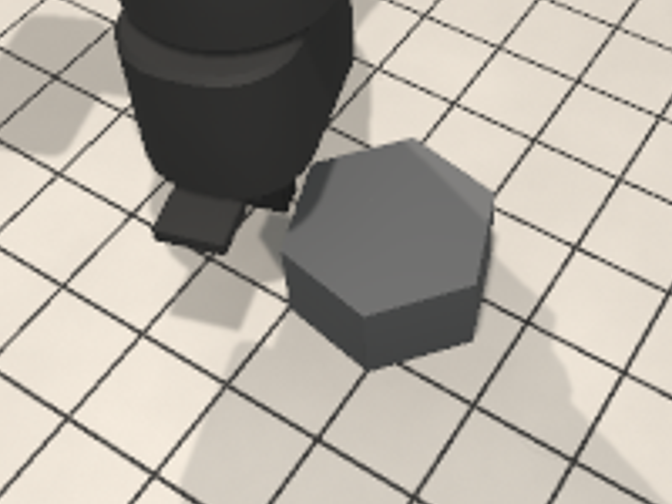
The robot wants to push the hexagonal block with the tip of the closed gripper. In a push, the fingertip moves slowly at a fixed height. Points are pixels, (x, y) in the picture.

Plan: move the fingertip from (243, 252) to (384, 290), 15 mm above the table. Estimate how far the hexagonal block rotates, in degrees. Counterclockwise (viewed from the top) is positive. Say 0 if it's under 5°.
19
